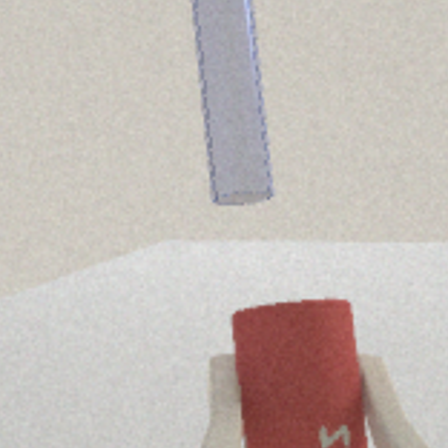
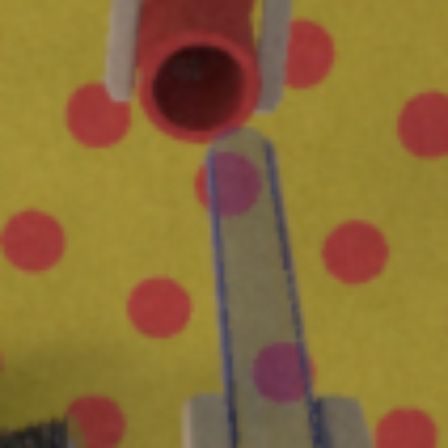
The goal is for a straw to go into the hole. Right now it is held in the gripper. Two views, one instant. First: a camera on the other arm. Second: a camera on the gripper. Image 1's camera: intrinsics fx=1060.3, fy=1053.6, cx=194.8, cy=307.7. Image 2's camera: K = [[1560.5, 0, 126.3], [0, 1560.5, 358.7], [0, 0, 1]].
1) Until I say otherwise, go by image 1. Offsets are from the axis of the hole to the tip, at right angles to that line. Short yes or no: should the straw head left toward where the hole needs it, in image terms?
No
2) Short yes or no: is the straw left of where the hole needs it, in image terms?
Yes
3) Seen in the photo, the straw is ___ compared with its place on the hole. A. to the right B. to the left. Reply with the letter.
B
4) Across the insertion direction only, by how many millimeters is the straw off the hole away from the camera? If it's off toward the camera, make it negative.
+1 mm
